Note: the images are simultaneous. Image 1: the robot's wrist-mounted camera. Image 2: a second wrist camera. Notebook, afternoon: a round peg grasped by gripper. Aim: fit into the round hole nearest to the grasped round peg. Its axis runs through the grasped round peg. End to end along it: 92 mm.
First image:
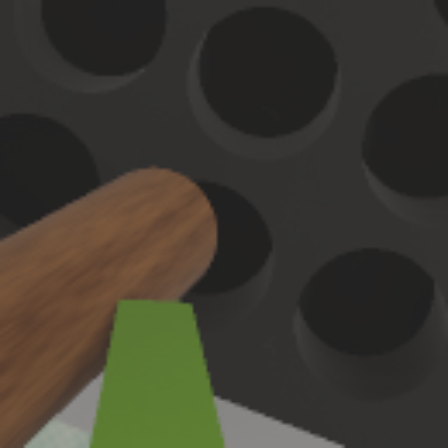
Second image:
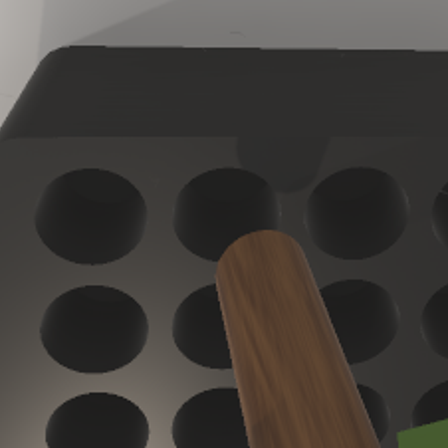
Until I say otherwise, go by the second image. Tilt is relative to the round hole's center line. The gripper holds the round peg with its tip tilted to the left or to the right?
The tip is tilted to the left.
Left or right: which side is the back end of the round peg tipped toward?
Right
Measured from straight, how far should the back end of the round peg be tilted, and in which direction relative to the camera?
2°, away from the camera
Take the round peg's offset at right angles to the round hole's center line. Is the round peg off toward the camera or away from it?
away
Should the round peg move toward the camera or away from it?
toward
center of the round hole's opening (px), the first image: [197, 257]
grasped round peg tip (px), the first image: [154, 232]
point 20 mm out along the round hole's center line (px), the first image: [185, 293]
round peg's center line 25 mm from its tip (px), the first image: [96, 274]
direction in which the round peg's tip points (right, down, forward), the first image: [0.17, 0.01, 0.98]
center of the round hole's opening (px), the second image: [226, 215]
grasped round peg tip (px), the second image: [261, 271]
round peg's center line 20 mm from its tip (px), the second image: [284, 347]
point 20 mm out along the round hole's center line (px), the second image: [224, 284]
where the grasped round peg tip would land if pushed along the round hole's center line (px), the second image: [260, 232]
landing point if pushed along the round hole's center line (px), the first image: [162, 214]
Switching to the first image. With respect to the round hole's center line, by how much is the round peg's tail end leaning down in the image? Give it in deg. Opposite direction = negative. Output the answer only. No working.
-1
